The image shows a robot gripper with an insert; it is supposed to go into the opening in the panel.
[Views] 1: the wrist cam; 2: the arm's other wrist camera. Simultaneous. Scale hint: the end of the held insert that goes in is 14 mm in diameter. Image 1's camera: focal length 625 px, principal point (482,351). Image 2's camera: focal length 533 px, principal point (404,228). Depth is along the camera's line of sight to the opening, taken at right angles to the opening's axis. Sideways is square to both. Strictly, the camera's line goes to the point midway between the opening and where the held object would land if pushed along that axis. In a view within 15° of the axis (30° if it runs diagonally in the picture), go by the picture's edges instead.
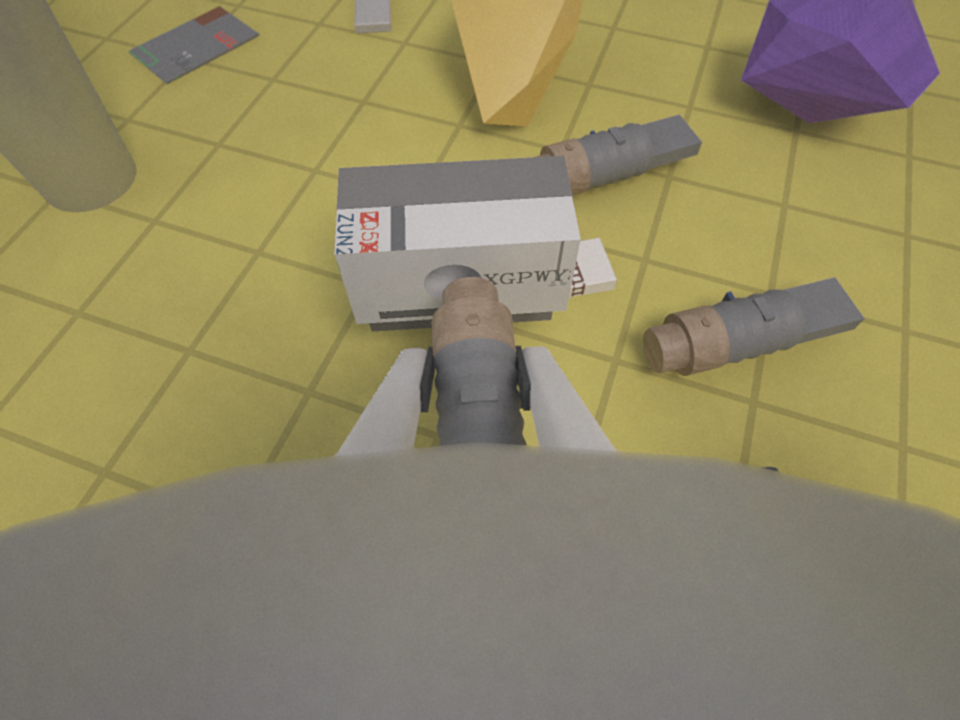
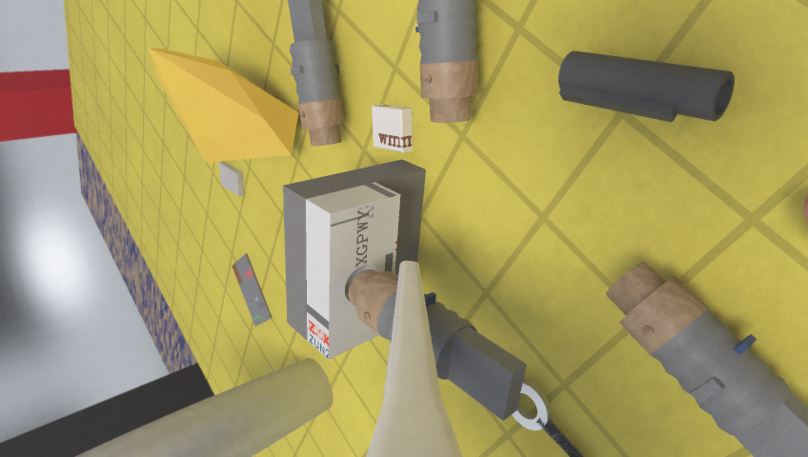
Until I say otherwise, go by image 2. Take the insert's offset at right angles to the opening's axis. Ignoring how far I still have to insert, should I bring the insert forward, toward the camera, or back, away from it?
I should bring it back.

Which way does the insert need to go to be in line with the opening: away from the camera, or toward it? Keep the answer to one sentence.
It needs to go away from the camera.
